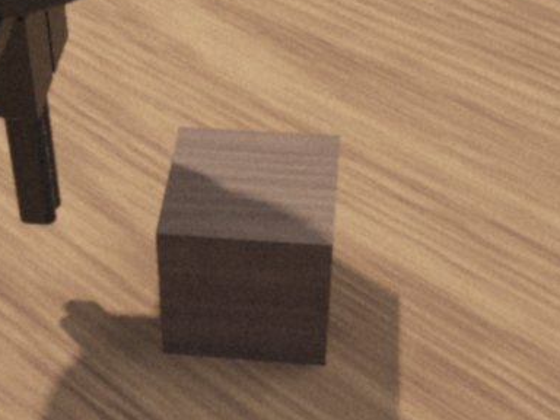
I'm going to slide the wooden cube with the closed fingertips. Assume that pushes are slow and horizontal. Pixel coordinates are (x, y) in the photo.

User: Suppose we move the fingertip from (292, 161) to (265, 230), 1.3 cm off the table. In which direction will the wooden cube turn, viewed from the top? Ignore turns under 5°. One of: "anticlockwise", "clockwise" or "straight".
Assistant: straight

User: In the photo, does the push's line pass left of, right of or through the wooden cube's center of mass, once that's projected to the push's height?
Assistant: Through it

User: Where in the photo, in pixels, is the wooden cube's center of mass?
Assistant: (251, 244)

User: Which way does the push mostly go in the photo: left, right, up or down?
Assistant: down
